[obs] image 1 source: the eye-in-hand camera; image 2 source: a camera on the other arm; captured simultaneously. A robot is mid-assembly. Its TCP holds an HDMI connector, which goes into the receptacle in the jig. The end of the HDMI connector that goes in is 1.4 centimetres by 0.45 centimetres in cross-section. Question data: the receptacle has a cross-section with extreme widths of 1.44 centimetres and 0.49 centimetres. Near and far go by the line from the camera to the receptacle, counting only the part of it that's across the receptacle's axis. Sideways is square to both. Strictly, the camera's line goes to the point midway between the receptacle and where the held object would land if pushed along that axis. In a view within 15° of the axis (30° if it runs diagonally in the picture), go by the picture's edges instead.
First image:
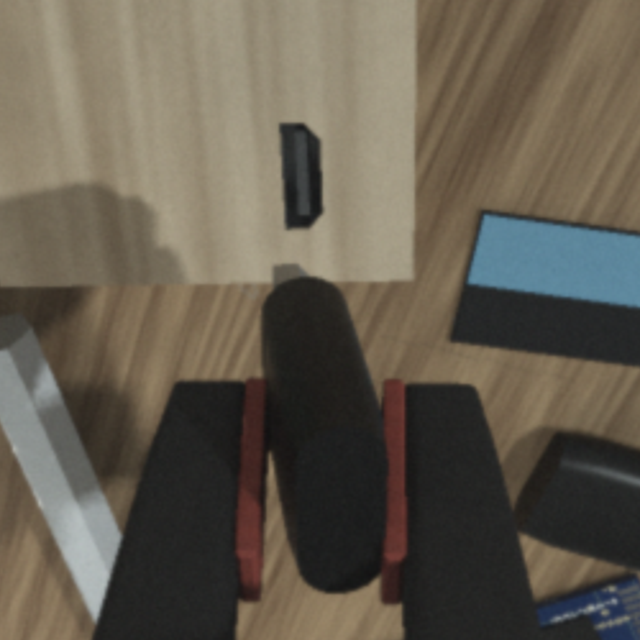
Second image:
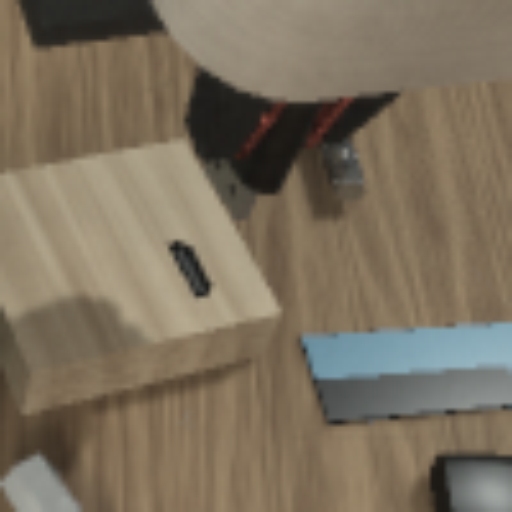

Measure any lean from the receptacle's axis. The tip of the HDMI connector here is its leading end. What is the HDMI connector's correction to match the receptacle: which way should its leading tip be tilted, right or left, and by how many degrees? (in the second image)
Right, 4 degrees
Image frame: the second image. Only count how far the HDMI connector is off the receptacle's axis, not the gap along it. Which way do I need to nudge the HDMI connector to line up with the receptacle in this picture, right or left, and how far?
Left, 2.1 mm
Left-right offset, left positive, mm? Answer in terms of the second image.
-2.1 mm
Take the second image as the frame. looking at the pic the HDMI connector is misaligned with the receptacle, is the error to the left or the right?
to the right
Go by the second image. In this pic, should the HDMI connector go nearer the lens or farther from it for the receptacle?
Farther
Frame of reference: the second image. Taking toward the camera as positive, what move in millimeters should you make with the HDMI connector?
-2.7 mm
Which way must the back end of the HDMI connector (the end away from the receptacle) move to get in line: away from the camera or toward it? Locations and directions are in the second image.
Toward it
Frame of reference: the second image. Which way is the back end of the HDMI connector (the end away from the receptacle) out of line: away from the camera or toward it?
Away from the camera
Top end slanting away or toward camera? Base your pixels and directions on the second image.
away
